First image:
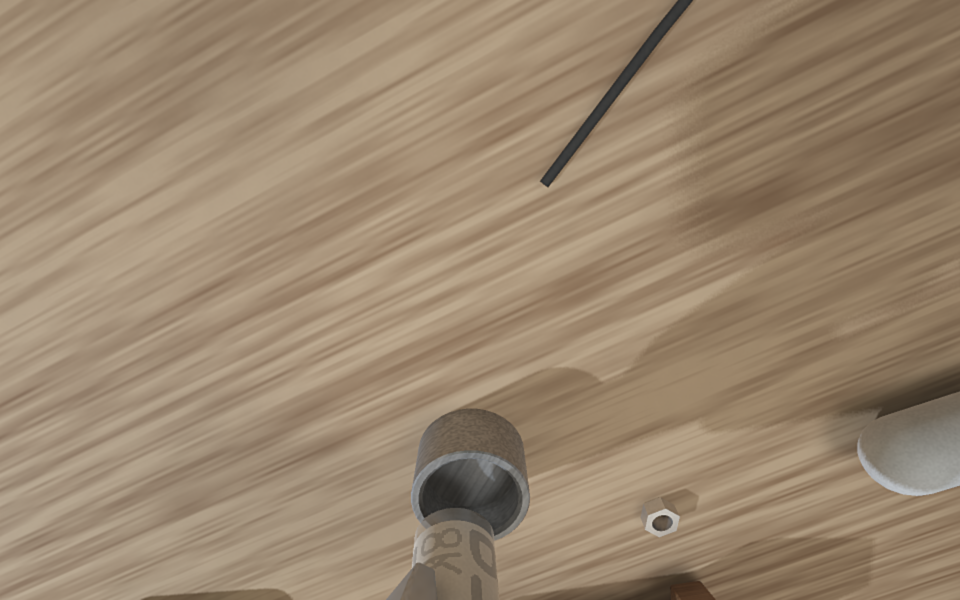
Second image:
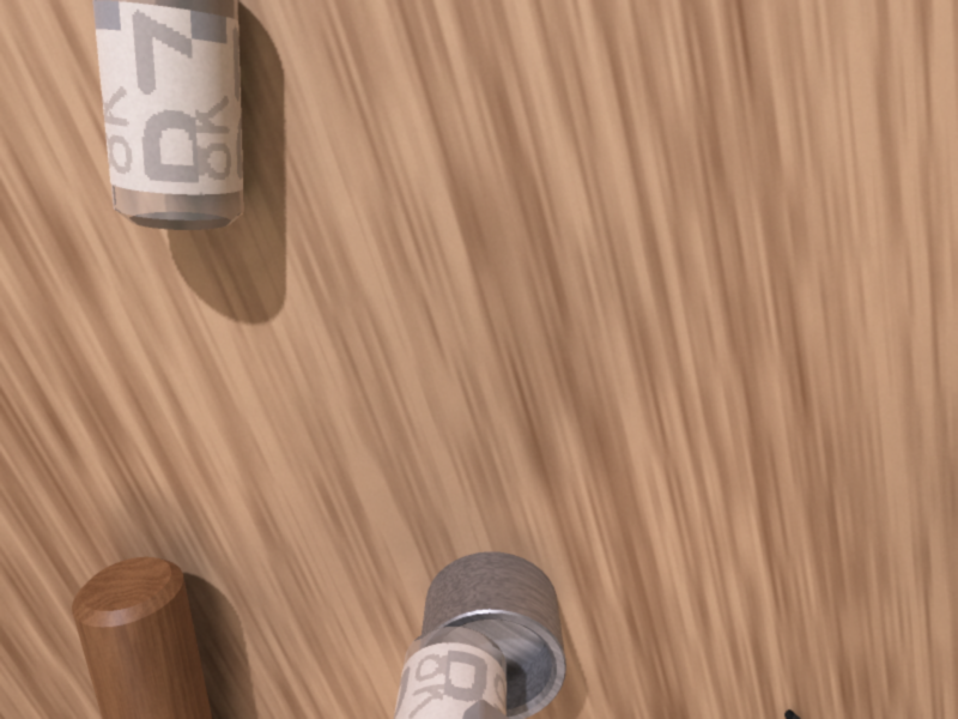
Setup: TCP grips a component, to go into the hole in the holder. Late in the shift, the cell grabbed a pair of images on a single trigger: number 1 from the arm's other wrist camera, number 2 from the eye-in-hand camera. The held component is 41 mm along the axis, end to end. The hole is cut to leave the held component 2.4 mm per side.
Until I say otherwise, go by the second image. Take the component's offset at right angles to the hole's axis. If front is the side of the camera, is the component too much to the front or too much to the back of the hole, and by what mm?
Too much to the front, 5.5 mm.
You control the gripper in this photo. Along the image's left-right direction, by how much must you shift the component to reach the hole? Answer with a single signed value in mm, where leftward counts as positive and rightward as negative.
-7.5 mm
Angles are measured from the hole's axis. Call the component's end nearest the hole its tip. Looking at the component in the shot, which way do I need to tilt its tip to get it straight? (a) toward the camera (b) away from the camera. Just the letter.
b
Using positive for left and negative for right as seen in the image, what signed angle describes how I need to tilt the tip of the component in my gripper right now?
1.8°
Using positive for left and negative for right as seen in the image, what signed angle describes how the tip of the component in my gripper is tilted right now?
-1.8°
